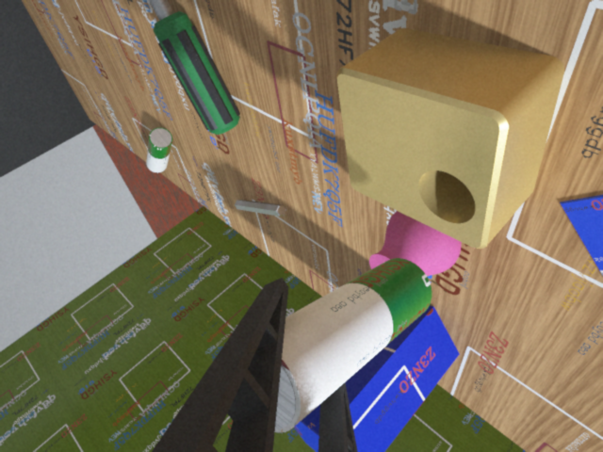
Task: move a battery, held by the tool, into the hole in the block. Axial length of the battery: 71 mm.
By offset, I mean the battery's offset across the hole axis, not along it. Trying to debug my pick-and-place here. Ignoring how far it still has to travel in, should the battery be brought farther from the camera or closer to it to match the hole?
Closer
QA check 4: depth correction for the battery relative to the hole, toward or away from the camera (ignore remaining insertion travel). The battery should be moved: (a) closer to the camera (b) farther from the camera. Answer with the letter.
a
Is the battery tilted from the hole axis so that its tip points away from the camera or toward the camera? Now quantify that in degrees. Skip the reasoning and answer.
Away, 30.3 degrees
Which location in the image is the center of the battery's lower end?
[402, 287]
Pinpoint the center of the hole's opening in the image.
[445, 197]
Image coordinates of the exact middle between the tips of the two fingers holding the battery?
[306, 331]
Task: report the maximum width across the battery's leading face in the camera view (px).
63 px
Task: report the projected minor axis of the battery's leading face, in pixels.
52 px
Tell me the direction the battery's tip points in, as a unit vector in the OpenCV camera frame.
[0.61, -0.19, 0.77]
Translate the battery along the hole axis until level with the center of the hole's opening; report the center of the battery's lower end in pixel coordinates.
[446, 240]
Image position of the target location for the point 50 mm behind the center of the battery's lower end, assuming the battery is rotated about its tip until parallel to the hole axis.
[299, 398]
